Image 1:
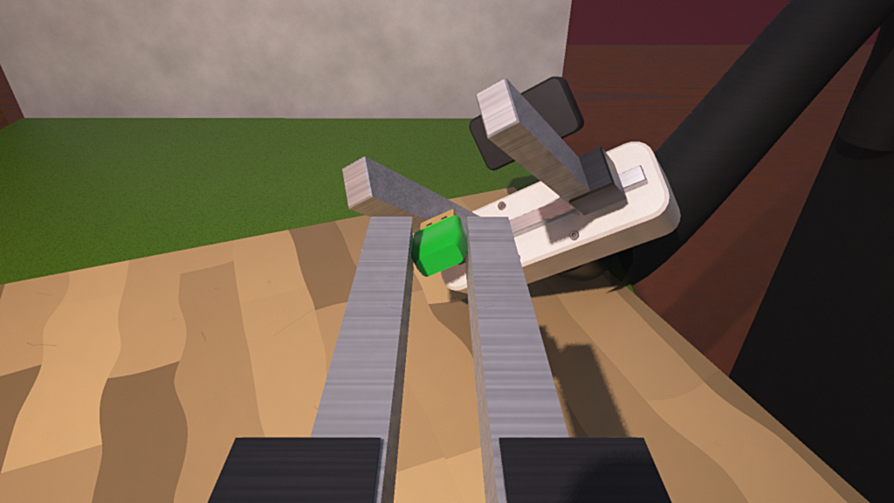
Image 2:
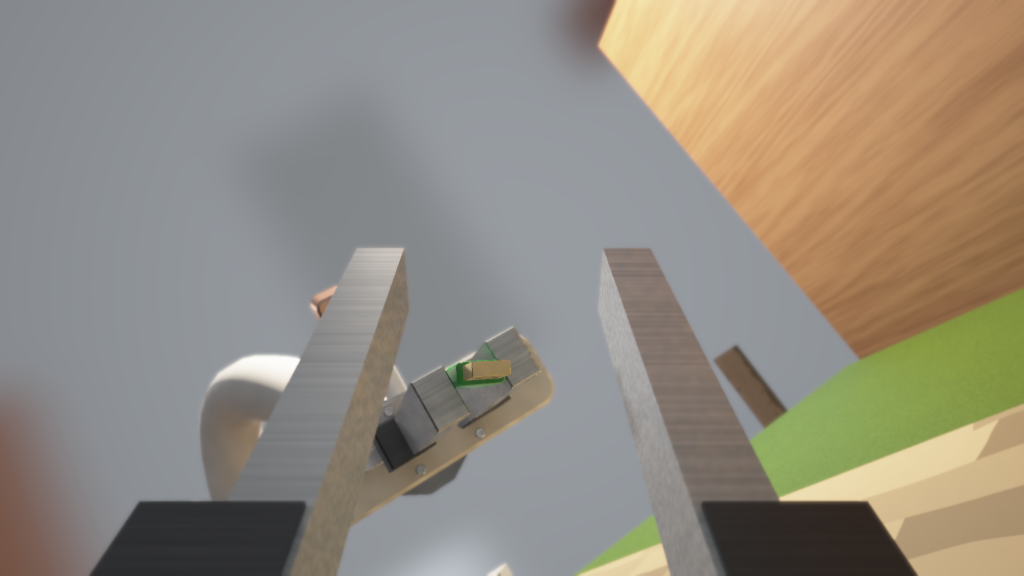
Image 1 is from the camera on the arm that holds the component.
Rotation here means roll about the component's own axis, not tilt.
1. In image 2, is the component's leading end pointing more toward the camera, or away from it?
toward
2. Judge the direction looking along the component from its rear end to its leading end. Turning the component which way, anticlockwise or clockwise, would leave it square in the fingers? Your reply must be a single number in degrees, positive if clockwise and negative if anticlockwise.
25
